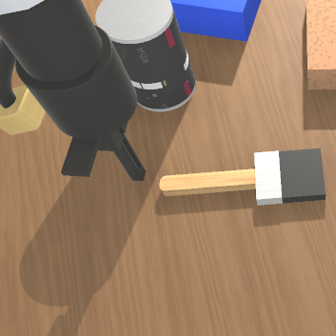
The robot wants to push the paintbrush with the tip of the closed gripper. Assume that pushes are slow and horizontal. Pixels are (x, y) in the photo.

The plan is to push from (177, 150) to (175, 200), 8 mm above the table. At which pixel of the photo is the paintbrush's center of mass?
(261, 178)

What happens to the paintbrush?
It slides, and turns counterclockwise by about 15° (seen from above).
